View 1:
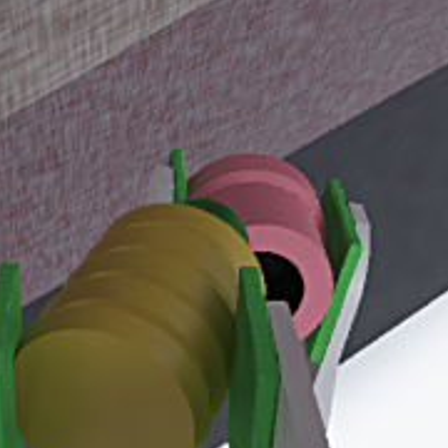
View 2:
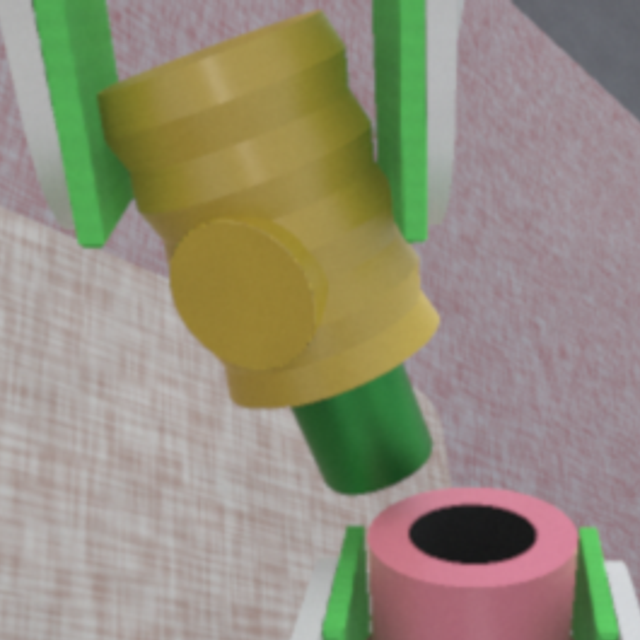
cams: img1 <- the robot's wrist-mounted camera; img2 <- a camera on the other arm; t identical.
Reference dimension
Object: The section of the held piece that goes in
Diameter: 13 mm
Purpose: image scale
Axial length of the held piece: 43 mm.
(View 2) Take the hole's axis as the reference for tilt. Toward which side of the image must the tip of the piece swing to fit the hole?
Left

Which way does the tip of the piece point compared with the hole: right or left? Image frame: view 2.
Right

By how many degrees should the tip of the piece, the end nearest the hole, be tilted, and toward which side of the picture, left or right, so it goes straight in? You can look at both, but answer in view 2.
18° to the left

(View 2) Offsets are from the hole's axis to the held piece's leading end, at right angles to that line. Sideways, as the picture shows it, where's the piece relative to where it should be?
Too far left

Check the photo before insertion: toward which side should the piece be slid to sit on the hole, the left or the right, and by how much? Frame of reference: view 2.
The right, 10.0 mm

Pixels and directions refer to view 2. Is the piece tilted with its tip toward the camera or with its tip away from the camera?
It's tilted 3° with its tip away from the camera.

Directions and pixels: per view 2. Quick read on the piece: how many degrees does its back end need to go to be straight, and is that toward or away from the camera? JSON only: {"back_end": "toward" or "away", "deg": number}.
{"back_end": "away", "deg": 3}

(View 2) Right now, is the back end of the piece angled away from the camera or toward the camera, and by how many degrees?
Toward the camera, 3 degrees

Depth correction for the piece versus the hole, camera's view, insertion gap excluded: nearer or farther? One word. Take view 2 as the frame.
nearer

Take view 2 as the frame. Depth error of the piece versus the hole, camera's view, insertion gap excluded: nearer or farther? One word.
farther
